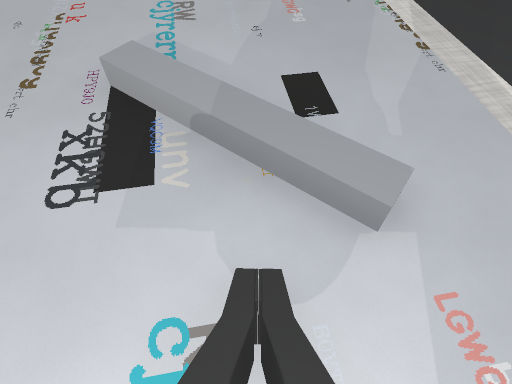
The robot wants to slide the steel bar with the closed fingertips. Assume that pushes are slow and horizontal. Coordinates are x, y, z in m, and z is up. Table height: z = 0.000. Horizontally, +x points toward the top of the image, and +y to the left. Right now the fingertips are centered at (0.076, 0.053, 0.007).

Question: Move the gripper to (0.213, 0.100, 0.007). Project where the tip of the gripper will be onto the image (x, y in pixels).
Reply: (182, 74)

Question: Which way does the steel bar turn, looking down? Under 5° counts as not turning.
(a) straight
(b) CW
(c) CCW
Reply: b

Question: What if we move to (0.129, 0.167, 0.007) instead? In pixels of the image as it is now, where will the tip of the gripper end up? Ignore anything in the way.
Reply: (14, 177)
